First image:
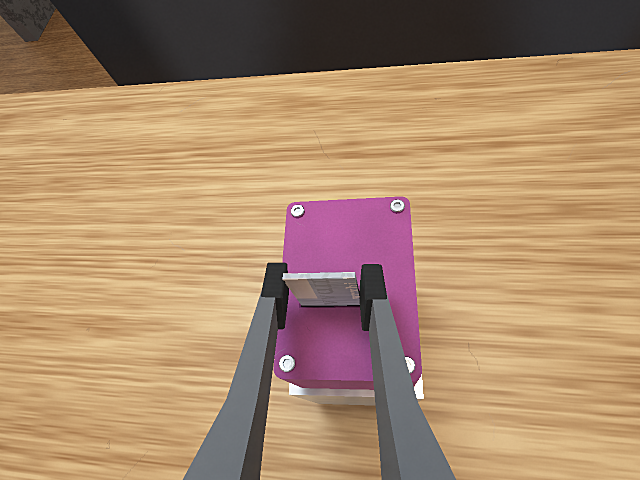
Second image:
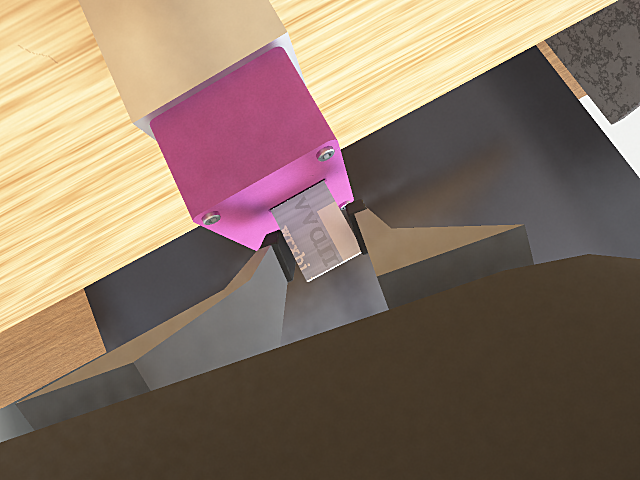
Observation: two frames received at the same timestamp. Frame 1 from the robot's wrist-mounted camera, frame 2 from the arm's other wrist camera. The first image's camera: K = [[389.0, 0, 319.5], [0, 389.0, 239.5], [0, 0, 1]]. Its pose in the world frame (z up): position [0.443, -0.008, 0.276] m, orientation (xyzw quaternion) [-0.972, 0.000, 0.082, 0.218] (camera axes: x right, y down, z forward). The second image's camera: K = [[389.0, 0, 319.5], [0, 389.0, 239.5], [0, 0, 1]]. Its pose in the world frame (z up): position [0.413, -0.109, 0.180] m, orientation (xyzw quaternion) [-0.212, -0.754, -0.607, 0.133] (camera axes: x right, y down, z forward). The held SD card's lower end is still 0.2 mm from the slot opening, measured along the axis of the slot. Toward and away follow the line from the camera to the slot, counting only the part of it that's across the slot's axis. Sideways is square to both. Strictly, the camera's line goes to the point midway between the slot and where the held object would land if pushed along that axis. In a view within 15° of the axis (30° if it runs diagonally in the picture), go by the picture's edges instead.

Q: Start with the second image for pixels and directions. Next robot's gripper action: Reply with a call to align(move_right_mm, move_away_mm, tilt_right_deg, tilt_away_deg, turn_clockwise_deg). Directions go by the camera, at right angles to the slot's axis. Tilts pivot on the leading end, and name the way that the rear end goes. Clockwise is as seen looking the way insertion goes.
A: align(0.2, 0.1, 0, 0, 0)
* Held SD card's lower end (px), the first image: (331, 302)
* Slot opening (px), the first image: (330, 302)
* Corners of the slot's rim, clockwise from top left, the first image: (300, 299), (361, 298), (362, 306), (300, 306)
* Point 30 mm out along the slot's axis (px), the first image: (318, 277)
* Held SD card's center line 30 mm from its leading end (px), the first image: (319, 277)
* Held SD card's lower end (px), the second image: (297, 195)
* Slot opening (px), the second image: (297, 195)
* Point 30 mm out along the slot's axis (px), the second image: (333, 261)
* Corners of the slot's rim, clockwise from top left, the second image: (269, 209), (324, 178), (325, 181), (271, 211)
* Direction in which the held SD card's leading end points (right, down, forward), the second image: [-0.46, -0.86, 0.23]
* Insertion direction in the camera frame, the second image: [-0.46, -0.86, 0.23]
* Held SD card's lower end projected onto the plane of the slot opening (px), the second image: (297, 195)
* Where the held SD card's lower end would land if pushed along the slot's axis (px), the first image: (331, 303)
